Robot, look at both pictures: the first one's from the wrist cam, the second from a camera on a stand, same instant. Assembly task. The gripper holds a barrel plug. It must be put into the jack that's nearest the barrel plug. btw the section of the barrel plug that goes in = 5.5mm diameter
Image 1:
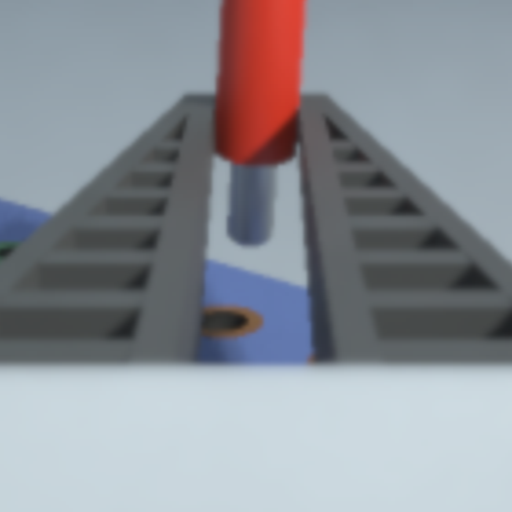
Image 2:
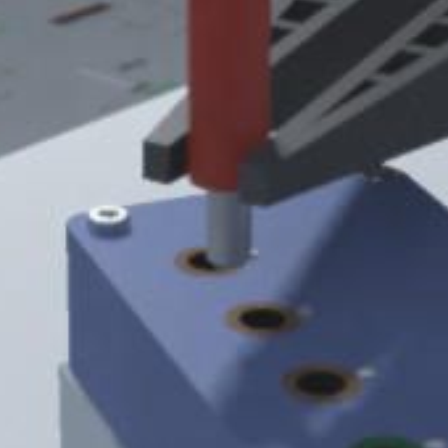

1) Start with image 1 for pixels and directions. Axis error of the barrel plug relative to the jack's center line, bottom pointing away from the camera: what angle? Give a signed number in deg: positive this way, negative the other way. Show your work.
If it were straight, the barrel plug would be seen about 70° from end-on
It's seen about 67° from end-on
Its top leans 70 - 67 = 3° closer to the camera, so its bottom points farther from the camera
So: 3
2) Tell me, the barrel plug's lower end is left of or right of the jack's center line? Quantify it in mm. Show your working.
Bottom at (249, 240), jack at (222, 321)
Gap along the axis ≈ 8.6 mm
Pushed straight in, it lands at (249, 309)
Its miss has a component of 26.6 px right
Scale that way ≈ 8.47 px/mm
Offset = 26.6 / 8.47 = 3.1 mm
So: right, 3.1 mm
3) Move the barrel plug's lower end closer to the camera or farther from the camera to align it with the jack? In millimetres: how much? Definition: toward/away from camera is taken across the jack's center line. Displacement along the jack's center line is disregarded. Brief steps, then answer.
Image 1: bottom at (249, 240), jack at (222, 321)
Image 2: bottom at (229, 263), jack at (262, 319)
Let g be the gap along the axis, d the offset away from image 1's camera, and s the offset to the right in image 1
s ≈ 3.1 mm
In image 1 it looks 9.2 mm out along the axis: 0.92 g + 0.39 d = 9.2
In image 2 it looks 6.9 mm out along the axis: 0.89 g - 0.41 d + 0.21 s = 6.9
Solving: g = 8.6 mm, d = 3.4 mm
So: closer, 3.4 mm
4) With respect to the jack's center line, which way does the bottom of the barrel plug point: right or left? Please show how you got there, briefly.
Bottom at (249, 240)
20 mm back along its center line: (258, 78)
If it were straight, that would be at (249, 75)
The difference has a component of 9.4 px right
At about 8.56 px/mm, that's 9.4 / 8.56 = 1.1 mm
Its top leans asin(1.1 / 20) = 3° that way, so its bottom points left
So: left
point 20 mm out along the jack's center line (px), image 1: (222, 155)
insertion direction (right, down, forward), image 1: [0.00, 0.99, 0.11]
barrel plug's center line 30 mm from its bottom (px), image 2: (228, 25)
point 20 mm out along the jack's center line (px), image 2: (267, 173)
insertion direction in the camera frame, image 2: [0.03, 0.85, 0.53]
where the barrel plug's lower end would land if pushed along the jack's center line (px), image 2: (227, 324)
